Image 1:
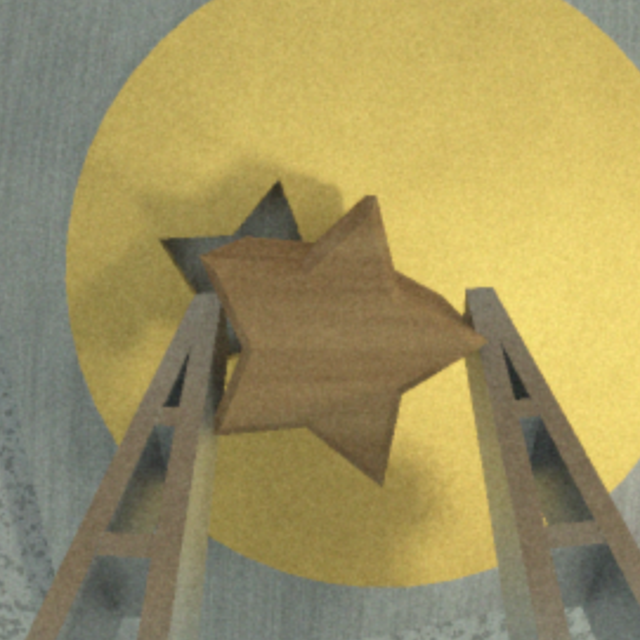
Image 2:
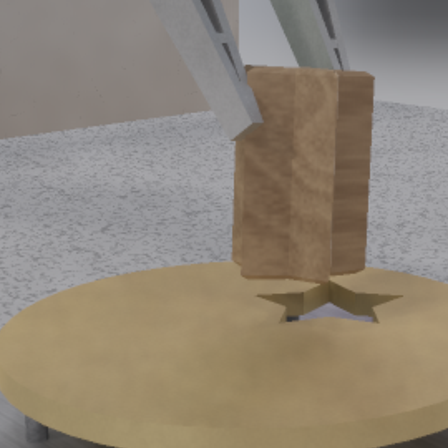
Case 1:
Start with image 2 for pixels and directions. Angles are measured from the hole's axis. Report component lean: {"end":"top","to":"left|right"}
{"end":"top","to":"right"}
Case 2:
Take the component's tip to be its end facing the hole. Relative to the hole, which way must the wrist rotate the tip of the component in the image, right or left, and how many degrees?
Right, 2 degrees
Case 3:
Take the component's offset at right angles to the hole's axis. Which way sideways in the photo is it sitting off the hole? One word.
left
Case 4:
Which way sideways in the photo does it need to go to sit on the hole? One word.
right
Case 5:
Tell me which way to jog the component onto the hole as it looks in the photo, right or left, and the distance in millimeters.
Right, 9.0 millimeters
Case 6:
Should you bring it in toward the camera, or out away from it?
Out away from it
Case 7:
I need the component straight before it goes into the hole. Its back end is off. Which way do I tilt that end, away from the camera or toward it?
Toward the camera.
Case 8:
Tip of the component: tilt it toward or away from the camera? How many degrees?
Away, 5°
